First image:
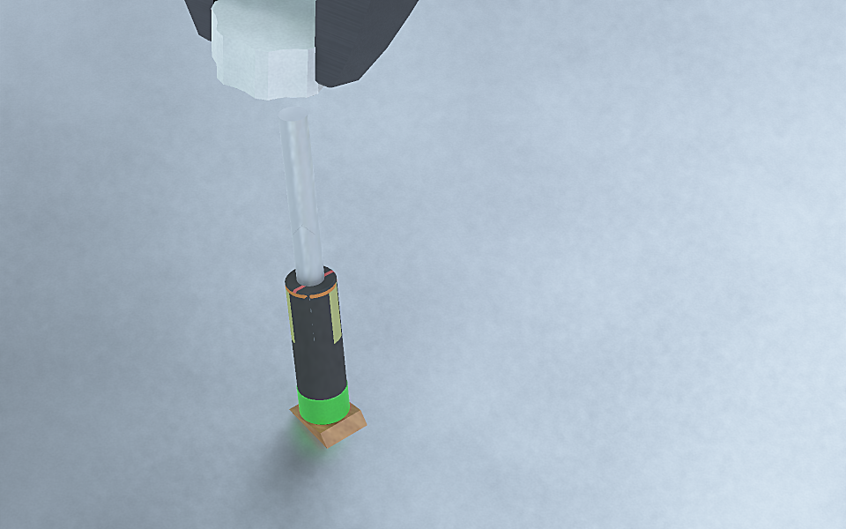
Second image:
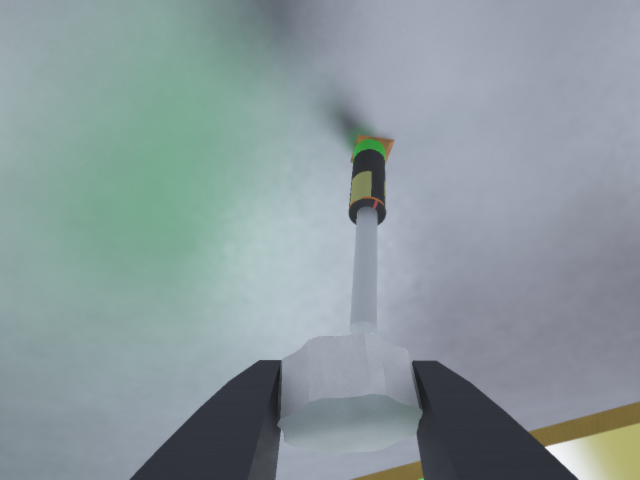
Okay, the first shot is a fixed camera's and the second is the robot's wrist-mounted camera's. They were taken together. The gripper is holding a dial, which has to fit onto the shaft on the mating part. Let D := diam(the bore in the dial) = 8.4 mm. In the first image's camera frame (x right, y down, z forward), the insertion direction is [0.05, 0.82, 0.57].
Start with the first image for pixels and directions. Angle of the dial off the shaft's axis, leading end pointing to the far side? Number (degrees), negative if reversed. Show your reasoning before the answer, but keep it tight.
Leading end at (277,63)
10 mm back along its center line: (277,32)
If it were straight, that would be at (273,30)
The difference has a component of 1.9 px to the near side
At about 1.71 px/mm, that's 1.9 / 1.71 = 1.1 mm
Its back end leans asin(1.1 / 10) = 6° that way, so its leading end points to the far side
=> 6
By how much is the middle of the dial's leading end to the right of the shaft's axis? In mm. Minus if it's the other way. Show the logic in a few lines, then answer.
Leading end at (277,63), shaft at (292,113)
Gap along the axis ≈ 13.7 mm
Pushed straight on, it lands at (282,108)
Its miss has a component of 10.1 px left
Scale that way ≈ 3.68 px/mm
Offset = 10.1 / 3.68 = 2.7 mm
=> -2.7
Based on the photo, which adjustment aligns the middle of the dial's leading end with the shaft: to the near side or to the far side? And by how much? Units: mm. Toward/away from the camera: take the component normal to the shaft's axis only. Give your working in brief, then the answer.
The first image: leading end at (277,63), shaft at (292,113)
The second image: leading end at (344,369), shaft at (363,329)
Let g be the gap along the axis, d the offset away from the first image's camera, and s the offset to the right in the first image
s ≈ -2.7 mm
In the first image it looks 13.7 mm out along the axis: 0.87 g + 0.49 d = 13.7
In the second image it looks 10.6 mm out along the axis: 0.82 g - 0.43 d - 0.37 s = 10.6
Solving: g = 13.7 mm, d = 3.7 mm
=> 3.7 mm to the near side
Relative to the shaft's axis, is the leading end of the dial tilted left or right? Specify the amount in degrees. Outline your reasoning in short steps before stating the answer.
Leading end at (277,63)
10 mm back along its center line: (277,32)
If it were straight, that would be at (273,30)
The difference has a component of 4.1 px right
At about 3.78 px/mm, that's 4.1 / 3.78 = 1.1 mm
Its back end leans asin(1.1 / 10) = 6° that way, so its leading end points left
=> 6 deg left
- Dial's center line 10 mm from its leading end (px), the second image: (348,406)
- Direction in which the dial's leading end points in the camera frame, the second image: [-0.04, -0.67, 0.74]
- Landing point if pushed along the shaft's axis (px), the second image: (347,326)
